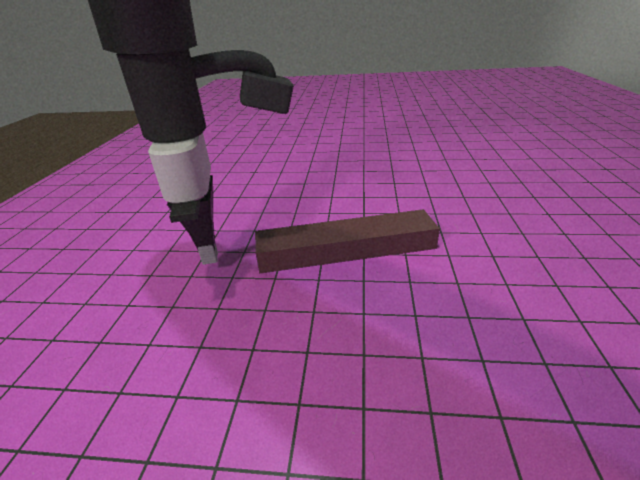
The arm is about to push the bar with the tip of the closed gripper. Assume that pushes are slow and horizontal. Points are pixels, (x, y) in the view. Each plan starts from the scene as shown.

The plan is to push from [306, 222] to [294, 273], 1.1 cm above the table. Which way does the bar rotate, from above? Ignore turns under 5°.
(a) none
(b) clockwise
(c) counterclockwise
c

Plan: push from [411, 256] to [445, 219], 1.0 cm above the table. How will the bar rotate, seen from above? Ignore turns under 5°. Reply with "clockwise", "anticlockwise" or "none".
anticlockwise

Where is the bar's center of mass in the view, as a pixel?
[345, 239]

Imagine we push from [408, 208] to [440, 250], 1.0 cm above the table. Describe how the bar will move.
It slides, and turns clockwise by about 30° (seen from above).

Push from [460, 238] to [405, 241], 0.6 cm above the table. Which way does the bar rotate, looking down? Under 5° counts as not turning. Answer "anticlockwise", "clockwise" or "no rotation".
no rotation

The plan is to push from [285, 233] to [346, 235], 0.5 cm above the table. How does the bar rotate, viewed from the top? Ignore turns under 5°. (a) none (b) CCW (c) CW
a

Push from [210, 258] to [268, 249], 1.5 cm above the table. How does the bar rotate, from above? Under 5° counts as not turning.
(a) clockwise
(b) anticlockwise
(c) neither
c
